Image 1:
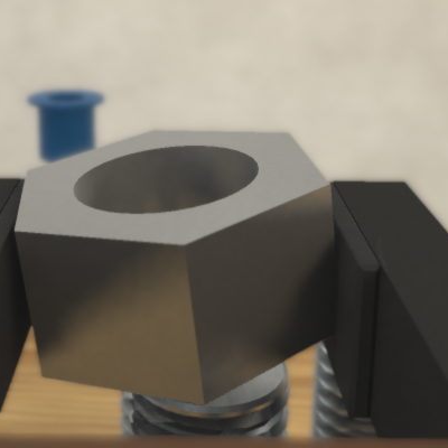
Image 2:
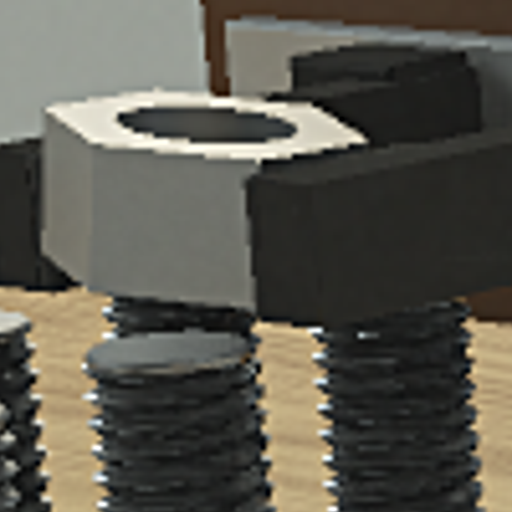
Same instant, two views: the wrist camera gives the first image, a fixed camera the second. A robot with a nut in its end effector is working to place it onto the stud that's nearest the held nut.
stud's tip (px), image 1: (209, 364)
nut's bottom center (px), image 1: (183, 313)
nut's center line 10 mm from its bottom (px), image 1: (173, 234)
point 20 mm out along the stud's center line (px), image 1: (212, 210)
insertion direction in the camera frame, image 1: [0.00, 0.97, 0.24]
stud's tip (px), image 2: (167, 347)
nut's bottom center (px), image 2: (202, 271)
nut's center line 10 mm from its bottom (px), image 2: (204, 185)
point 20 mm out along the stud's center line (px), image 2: (150, 173)
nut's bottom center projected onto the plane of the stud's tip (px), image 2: (208, 344)
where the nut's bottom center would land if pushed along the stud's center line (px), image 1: (182, 379)
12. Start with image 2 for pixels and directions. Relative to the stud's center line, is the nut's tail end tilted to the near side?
yes
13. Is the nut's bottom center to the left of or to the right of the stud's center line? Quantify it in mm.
4.7 mm right
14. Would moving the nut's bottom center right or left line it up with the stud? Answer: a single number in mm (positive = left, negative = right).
4.7
